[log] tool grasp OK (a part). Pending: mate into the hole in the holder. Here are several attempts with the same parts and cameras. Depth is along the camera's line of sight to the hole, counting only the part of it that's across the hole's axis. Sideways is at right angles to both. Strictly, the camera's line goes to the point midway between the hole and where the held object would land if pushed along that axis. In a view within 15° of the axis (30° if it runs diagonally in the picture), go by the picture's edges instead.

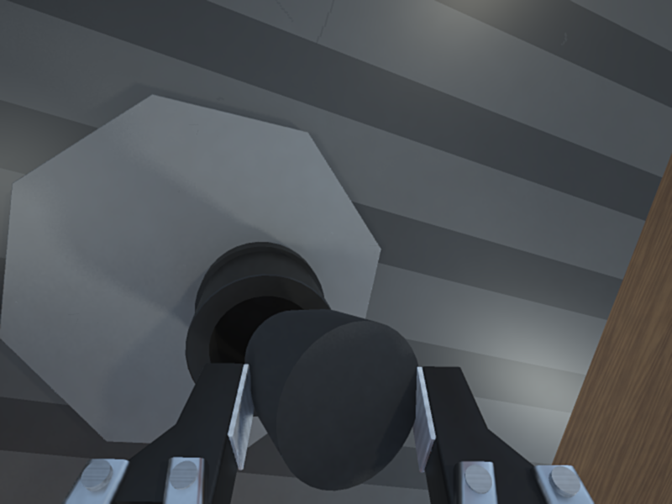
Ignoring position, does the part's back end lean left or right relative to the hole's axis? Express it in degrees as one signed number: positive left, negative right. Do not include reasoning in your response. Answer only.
-18

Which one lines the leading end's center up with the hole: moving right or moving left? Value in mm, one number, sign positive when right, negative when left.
-6

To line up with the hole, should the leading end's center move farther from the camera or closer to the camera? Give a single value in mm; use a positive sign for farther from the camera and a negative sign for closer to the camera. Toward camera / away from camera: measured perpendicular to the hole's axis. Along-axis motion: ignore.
+2
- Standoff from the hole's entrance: 11 mm

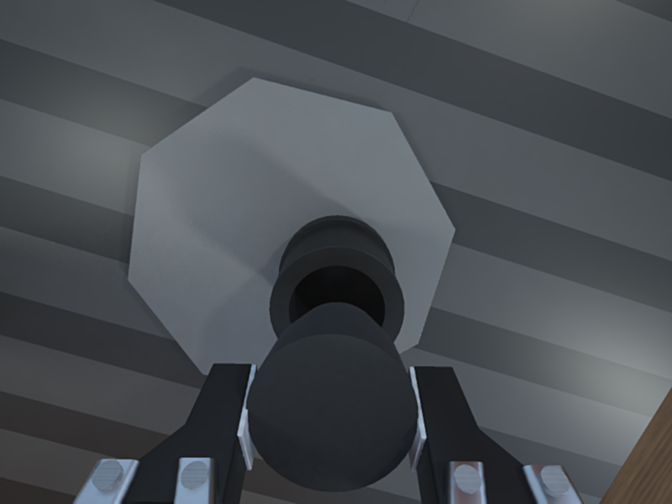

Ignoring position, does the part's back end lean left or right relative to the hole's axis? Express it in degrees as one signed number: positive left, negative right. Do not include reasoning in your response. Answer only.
+2

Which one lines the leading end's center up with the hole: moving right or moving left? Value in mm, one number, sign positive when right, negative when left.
0

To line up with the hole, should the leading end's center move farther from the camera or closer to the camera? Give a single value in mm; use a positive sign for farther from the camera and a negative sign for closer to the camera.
0
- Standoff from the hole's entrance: 23 mm

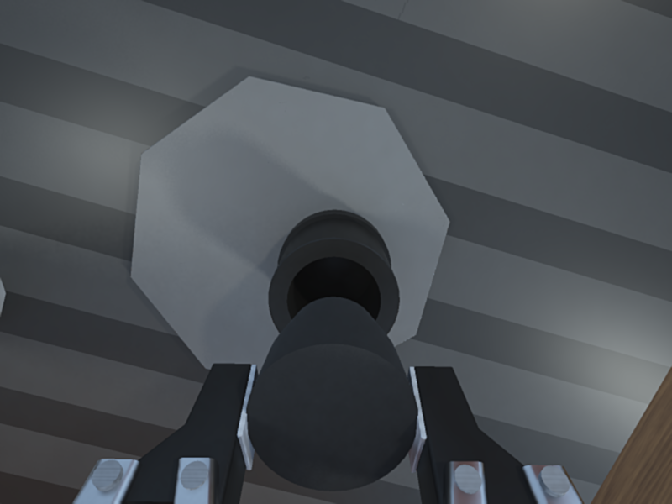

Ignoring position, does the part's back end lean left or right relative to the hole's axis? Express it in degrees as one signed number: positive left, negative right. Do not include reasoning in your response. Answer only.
0

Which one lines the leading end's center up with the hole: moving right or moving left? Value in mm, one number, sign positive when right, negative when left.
0

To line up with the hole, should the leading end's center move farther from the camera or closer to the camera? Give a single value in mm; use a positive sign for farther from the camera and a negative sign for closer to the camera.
0
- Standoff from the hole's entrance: 28 mm

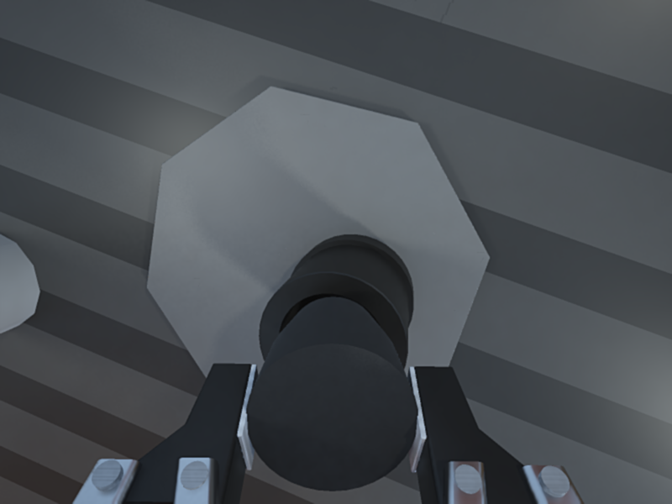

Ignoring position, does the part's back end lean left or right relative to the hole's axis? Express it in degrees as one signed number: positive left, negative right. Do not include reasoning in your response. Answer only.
-10

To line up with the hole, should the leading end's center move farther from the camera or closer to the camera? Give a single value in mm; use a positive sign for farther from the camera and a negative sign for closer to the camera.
+6
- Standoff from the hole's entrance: 6 mm

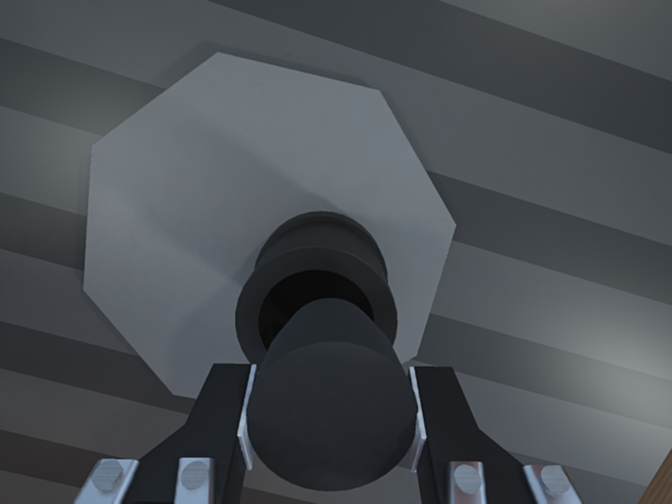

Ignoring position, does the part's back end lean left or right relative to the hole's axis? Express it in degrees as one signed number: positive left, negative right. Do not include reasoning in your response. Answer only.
-1

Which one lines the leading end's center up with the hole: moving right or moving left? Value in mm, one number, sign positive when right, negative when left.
-4

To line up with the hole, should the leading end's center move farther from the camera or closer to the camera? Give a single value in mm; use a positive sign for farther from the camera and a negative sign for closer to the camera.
-4
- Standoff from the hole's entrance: 1 mm

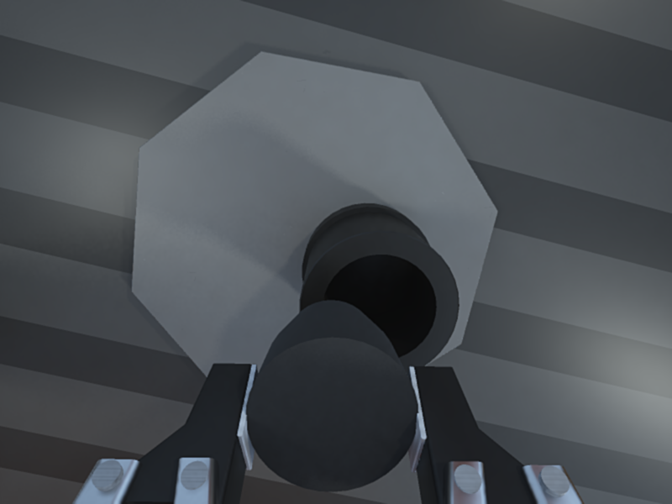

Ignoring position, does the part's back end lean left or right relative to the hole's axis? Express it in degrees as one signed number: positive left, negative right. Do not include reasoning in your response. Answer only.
-1

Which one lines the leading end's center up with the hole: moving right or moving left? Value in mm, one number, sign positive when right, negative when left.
+15

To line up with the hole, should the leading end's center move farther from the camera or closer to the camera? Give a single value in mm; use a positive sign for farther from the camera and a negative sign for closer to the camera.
-7
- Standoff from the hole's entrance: 3 mm

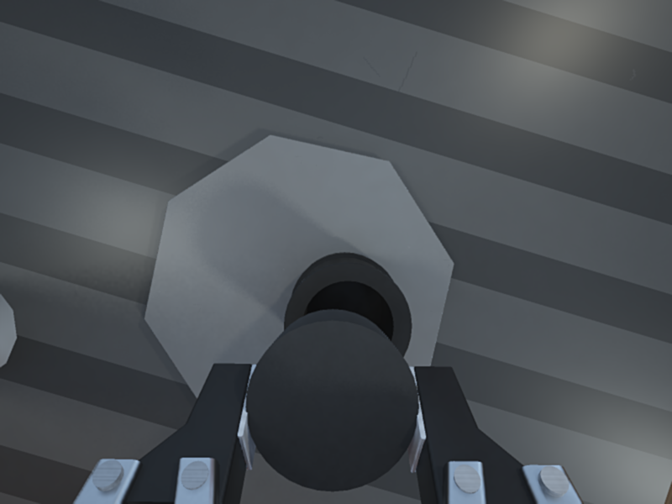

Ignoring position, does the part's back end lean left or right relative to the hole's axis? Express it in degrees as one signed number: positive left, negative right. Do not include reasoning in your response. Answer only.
0

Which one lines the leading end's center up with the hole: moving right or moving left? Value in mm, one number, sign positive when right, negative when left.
+5

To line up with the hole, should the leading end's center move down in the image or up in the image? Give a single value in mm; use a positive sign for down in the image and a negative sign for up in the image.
-2

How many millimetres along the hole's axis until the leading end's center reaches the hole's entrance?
Can't tell exactly when looking along the axis: probably 21 to 37 mm. A look from the side would settle it.

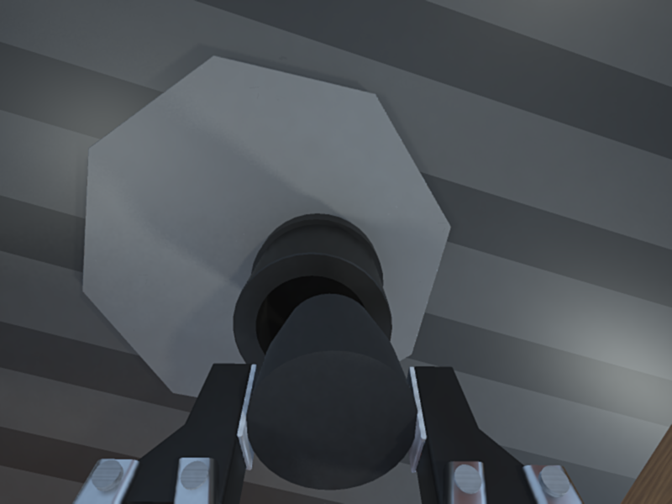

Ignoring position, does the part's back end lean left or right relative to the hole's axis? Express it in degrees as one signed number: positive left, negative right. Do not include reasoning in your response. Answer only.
-1

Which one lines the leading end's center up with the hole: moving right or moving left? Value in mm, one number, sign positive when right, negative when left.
-5
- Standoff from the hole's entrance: 3 mm
